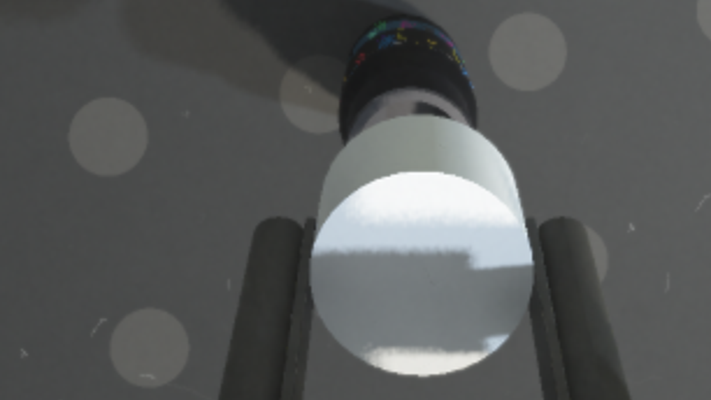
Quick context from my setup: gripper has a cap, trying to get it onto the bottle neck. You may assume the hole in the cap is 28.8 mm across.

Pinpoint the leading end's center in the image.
(419, 206)
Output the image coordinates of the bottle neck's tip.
(411, 156)
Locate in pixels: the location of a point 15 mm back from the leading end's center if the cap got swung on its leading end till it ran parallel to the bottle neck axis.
(423, 247)
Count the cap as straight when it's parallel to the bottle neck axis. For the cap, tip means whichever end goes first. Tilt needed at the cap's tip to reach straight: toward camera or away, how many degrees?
Away, 9.8°
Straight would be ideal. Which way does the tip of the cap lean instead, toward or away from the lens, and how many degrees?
Toward the lens, 9.8°
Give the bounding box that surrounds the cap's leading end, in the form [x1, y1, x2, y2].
[320, 114, 517, 295]
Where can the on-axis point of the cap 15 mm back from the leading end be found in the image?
(421, 264)
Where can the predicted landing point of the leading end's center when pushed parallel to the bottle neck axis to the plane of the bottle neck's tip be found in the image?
(412, 136)
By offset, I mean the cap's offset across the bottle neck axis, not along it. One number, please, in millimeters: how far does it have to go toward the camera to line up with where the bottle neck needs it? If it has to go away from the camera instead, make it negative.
-4 mm
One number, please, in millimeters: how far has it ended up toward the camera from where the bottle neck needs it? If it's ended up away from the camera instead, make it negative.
+4 mm
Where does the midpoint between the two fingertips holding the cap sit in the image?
(420, 243)
